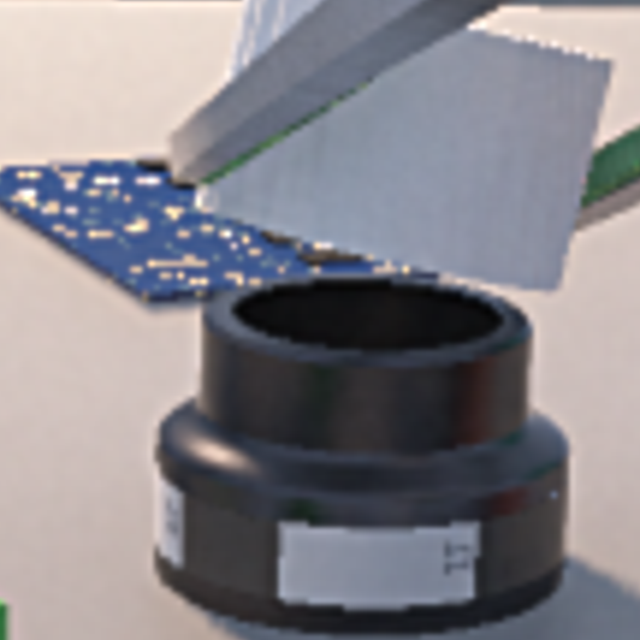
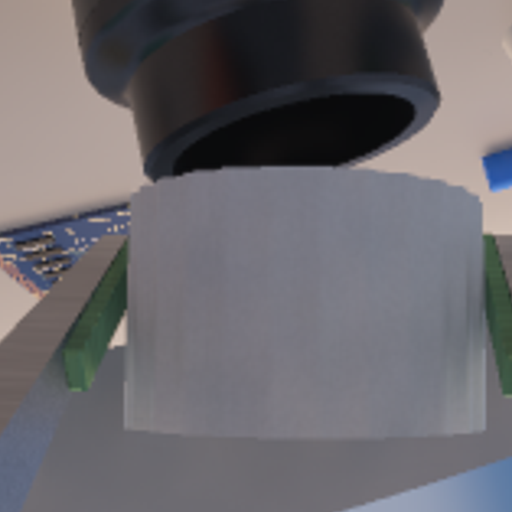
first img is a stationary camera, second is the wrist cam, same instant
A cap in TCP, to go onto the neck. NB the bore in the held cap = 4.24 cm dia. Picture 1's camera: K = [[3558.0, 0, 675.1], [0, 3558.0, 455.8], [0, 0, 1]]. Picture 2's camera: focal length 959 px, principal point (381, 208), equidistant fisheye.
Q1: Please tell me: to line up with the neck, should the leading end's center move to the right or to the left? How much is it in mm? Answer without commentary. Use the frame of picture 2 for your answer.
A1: Right, 0.6 mm
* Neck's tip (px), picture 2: (295, 145)
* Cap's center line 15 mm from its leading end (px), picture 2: (305, 319)
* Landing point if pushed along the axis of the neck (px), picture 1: (376, 314)
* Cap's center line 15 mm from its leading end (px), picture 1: (406, 129)
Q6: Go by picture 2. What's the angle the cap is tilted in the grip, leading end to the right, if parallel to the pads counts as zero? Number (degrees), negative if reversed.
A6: 0
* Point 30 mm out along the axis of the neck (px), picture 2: (352, 359)
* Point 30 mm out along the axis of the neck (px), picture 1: (375, 79)
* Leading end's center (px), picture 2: (306, 206)
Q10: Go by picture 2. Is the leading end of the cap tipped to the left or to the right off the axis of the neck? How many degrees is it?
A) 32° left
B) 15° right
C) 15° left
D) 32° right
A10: B
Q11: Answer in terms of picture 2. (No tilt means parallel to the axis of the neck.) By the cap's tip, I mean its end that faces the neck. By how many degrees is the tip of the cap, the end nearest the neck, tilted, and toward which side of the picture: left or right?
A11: 15° to the right
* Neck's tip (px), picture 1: (368, 313)
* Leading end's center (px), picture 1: (378, 246)
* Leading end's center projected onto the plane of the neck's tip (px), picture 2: (290, 144)
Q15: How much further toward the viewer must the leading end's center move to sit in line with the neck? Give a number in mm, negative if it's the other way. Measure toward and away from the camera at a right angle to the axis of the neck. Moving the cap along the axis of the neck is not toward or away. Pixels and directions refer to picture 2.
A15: -0.9
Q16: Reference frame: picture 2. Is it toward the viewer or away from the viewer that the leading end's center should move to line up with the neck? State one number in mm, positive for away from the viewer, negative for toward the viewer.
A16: 0.9
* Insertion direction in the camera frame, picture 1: [-0.06, 0.95, 0.30]
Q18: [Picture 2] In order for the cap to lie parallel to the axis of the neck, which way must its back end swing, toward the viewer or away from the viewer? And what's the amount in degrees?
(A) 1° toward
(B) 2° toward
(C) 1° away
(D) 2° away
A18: B
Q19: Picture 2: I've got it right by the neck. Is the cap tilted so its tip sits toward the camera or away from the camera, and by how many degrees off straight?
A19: Tip toward the camera, 2°
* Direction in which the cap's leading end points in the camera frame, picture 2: [0.00, -0.98, 0.19]
